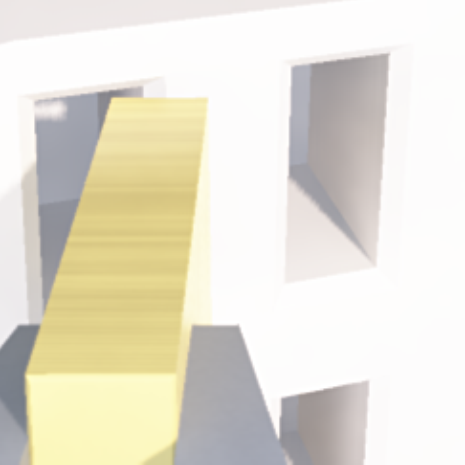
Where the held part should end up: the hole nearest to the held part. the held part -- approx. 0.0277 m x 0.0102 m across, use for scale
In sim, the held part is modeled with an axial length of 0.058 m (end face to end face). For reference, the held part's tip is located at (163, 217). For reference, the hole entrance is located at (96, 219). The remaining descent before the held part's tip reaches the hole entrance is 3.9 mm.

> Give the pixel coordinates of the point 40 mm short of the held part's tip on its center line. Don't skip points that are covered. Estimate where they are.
(129, 418)

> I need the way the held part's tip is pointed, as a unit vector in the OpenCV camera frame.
[0.00, -0.23, 0.97]

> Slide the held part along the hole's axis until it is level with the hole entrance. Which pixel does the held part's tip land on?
(154, 198)

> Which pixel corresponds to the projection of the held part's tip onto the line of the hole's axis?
(103, 239)

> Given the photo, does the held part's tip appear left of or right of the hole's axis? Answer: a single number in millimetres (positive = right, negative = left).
+6.8

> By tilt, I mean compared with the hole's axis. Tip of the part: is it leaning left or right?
Right.

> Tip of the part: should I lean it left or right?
Left.

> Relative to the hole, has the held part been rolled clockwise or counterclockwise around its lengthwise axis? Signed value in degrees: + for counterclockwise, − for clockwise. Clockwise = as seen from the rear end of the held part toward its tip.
0.0

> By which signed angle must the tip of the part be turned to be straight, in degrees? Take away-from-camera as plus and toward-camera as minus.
-15.4°

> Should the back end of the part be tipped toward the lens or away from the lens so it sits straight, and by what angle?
Away from the lens, 15.4°
